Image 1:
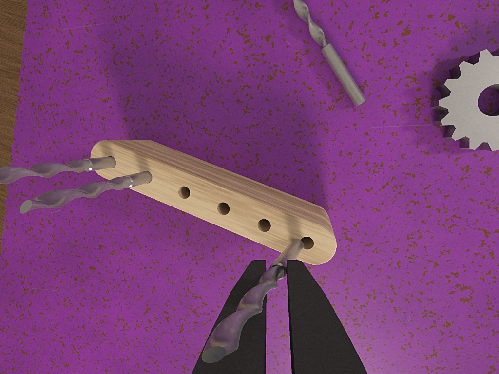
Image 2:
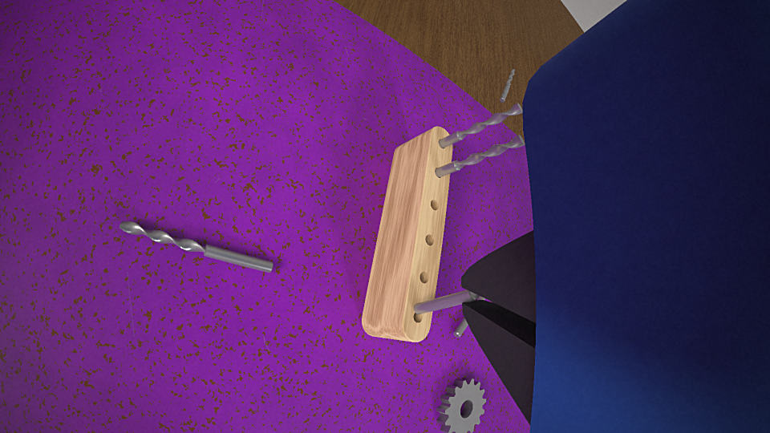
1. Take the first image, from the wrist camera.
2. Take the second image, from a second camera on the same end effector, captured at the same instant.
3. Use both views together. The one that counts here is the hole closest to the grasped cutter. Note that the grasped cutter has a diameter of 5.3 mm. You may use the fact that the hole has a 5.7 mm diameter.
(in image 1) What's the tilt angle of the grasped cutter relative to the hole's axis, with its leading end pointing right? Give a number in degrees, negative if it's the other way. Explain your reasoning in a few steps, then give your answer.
Leading end at (297, 244)
50 mm back along its center line: (256, 299)
If it were straight, that would be at (292, 331)
The difference has a component of 37.1 px left
At about 4.34 px/mm, that's 37.1 / 4.34 = 8.5 mm
Its rear end leans asin(8.5 / 50) = 10° that way, so its leading end points right
Final answer: +10
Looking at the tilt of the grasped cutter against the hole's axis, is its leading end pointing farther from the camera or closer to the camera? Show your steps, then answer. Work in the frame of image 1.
Leading end at (297, 244)
50 mm back along its center line: (256, 299)
If it were straight, that would be at (292, 331)
The difference has a component of 24.5 px closer to the camera
At about 3.88 px/mm, that's 24.5 / 3.88 = 6.3 mm
Its rear end leans asin(6.3 / 50) = 7° that way, so its leading end points farther from the camera
Final answer: Farther
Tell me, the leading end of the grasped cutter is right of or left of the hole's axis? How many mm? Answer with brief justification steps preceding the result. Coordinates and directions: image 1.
Leading end at (297, 244), hole at (306, 243)
Gap along the axis ≈ 0.6 mm
Pushed straight in, it lands at (297, 244)
Its miss has a component of 9.3 px left
Scale that way ≈ 2.46 px/mm
Offset = 9.3 / 2.46 = 3.8 mm
Final answer: Left, 3.8 mm
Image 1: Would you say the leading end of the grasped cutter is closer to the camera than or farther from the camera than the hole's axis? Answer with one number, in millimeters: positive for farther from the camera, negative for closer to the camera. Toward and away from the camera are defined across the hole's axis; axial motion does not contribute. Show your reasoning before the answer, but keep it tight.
Image 1: leading end at (297, 244), hole at (306, 243)
Image 2: leading end at (416, 309), hole at (418, 316)
Let g be the gap along the axis, d the offset away from image 1's camera, and s the offset to the right in image 1
s ≈ -3.8 mm
In image 1 it looks 0.8 mm out along the axis: 0.38 g + 0.92 d + 0.04 s = 0.8
In image 2 it looks -0.7 mm out along the axis: 0.67 g - 0.72 d + 0.16 s = -0.7
Solving: g = 0.7 mm, d = 0.8 mm
Final answer: +0.8
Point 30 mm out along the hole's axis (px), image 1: (308, 281)
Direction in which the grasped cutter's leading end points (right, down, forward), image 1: [0.37, -0.04, 0.93]
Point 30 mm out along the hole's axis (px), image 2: (468, 318)
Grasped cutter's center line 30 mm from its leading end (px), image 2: (470, 295)
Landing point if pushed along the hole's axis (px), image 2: (416, 309)
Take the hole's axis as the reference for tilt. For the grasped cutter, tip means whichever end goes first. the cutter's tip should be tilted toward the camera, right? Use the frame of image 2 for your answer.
no
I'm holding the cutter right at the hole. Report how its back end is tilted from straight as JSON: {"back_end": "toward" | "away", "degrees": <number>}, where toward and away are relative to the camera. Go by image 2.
{"back_end": "away", "degrees": 5}
